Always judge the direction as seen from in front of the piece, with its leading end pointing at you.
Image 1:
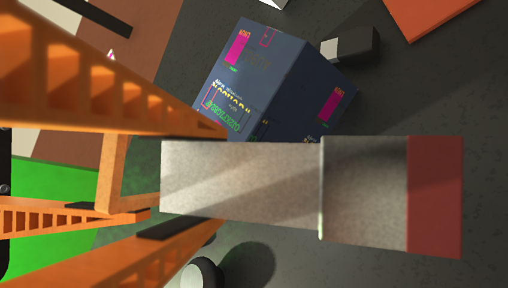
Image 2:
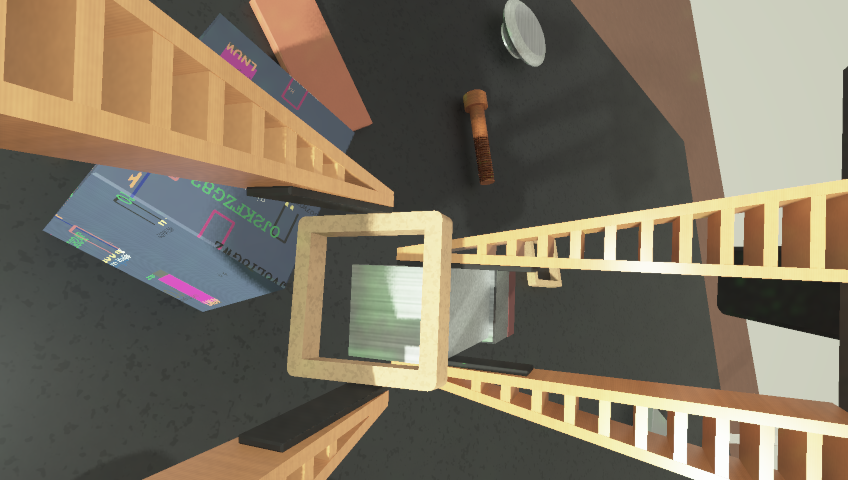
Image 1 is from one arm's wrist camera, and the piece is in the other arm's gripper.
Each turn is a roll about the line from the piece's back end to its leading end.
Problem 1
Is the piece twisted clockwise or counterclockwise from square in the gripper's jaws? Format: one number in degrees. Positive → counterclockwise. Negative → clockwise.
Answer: -2

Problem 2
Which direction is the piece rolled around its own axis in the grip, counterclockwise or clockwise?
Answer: clockwise

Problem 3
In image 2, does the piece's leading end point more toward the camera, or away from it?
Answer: away
